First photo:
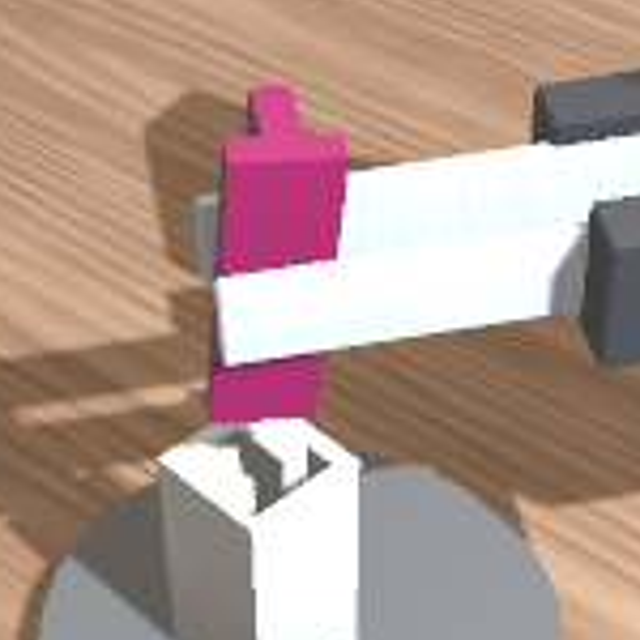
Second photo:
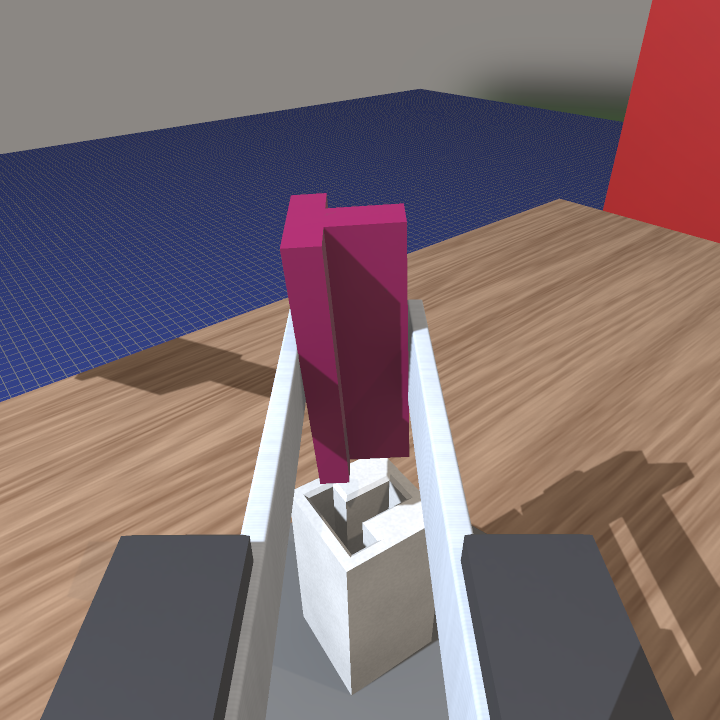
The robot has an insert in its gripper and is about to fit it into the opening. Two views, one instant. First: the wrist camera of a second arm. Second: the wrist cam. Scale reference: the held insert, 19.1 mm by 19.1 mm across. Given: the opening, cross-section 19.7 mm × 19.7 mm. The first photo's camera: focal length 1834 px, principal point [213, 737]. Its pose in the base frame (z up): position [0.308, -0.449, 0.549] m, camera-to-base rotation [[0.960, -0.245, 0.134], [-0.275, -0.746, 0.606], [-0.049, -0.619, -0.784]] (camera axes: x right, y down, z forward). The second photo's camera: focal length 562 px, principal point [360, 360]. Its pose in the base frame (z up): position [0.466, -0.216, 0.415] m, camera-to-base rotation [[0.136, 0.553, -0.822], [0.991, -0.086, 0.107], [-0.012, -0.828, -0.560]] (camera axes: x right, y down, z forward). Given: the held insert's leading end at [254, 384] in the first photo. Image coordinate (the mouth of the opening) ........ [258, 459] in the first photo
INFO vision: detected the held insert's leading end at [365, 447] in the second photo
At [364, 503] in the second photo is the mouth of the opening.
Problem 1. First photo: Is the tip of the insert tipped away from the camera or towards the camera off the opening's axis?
Away

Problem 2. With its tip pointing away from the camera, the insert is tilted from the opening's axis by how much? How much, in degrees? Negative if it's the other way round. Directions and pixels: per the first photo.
2.2

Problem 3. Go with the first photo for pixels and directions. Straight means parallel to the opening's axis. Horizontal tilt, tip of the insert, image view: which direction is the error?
Left

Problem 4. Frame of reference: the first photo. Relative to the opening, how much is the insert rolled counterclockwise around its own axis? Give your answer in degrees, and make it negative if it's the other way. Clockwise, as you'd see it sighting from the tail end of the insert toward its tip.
-32.6

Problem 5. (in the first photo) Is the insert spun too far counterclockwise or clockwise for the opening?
Clockwise
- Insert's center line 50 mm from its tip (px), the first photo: [277, 148]
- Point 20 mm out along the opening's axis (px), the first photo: [254, 377]
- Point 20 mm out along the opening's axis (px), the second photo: [364, 441]
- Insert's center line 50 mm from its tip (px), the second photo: [347, 243]
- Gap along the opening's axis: 18.3 mm
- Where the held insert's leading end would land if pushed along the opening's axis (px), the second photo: [365, 503]
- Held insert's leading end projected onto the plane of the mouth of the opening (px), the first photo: [257, 458]
